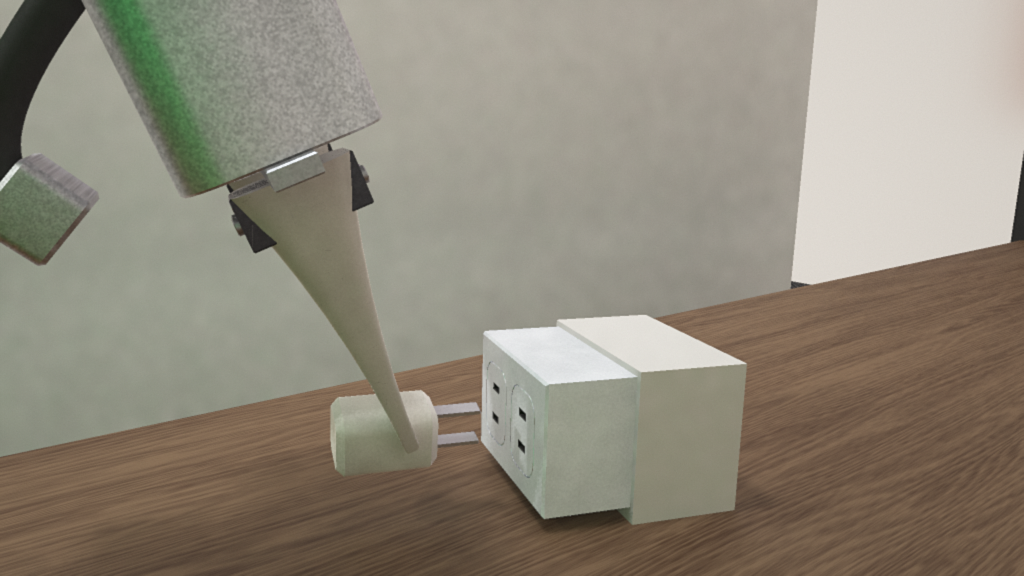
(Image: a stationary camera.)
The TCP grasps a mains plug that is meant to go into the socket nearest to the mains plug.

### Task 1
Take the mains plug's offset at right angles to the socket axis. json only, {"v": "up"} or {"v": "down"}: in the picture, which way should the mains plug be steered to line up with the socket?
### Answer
{"v": "down"}
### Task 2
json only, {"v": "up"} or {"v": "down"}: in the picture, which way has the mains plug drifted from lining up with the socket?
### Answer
{"v": "up"}
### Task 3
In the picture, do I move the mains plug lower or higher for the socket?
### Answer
Move it lower in the picture.
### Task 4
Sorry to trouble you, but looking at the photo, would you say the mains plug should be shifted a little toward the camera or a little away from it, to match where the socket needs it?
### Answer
toward
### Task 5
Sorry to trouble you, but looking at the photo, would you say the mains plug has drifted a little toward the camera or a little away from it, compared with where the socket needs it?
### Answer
away
